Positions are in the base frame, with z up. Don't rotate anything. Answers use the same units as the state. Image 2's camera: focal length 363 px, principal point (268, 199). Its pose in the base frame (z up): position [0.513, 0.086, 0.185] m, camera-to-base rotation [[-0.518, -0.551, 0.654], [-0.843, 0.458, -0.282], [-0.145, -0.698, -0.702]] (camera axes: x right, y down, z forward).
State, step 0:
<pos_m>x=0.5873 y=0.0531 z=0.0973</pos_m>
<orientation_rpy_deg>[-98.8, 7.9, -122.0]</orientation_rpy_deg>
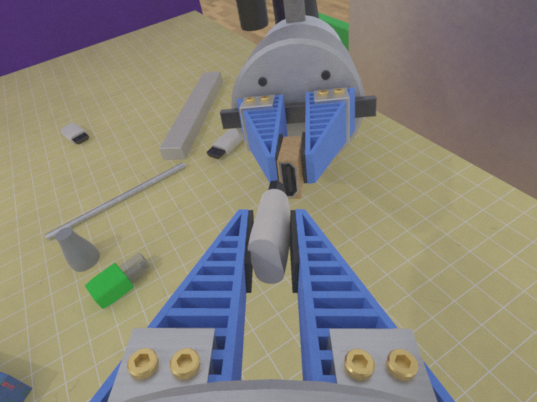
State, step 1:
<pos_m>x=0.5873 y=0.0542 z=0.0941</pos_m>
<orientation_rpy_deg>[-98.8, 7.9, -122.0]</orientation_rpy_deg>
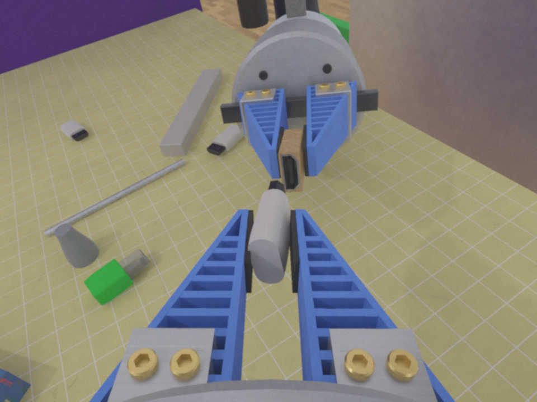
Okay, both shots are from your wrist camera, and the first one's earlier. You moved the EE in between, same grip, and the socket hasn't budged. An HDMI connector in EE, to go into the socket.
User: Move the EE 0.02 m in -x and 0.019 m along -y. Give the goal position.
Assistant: x=0.5673 y=0.0352 z=0.0941

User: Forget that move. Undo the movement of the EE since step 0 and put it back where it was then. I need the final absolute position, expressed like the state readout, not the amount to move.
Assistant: x=0.5873 y=0.0531 z=0.0973
